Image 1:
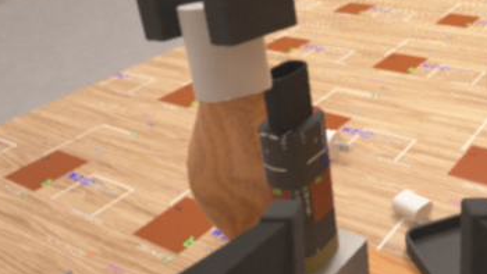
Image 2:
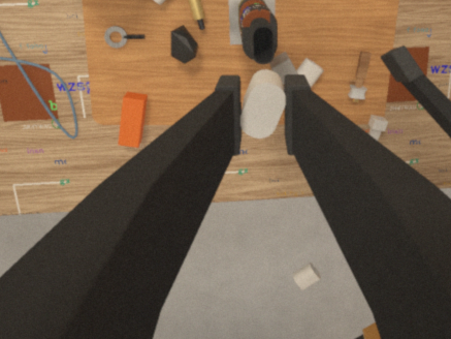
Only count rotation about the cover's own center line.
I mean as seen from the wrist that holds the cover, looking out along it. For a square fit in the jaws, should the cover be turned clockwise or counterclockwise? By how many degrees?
counterclockwise, 23°
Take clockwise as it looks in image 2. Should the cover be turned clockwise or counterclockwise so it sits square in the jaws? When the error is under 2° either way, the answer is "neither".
counterclockwise
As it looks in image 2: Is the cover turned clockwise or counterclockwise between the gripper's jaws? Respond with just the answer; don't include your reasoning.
clockwise
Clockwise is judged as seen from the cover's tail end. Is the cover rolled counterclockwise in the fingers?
no
